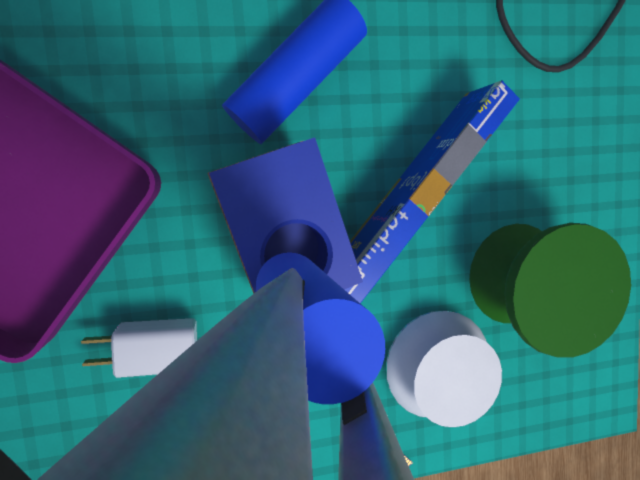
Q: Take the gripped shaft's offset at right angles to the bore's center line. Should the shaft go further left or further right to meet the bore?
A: right

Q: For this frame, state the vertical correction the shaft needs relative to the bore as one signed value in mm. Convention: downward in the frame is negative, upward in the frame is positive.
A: +12.5 mm

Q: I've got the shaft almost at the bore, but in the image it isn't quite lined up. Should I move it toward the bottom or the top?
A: top
